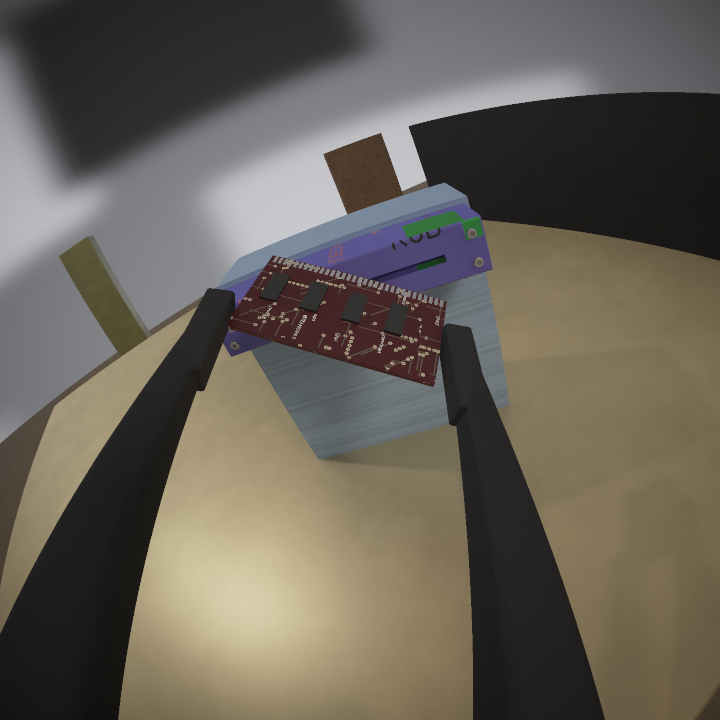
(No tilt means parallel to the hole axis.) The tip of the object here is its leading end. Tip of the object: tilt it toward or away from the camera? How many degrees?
Away, 15.9°
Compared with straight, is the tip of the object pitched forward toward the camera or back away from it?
The tip is pitched forward toward the camera.
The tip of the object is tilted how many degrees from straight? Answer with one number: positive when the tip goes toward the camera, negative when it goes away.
+15.9°
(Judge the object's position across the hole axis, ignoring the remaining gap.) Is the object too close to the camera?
Yes.
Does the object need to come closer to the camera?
No.
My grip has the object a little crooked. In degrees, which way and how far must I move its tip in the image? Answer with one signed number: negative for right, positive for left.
16.3°
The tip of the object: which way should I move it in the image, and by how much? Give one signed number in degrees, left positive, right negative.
16.3°
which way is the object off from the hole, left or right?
left
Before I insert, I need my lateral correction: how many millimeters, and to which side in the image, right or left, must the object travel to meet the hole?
2.2 mm, right
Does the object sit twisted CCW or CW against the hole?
It sits twisted 29.8° CW.
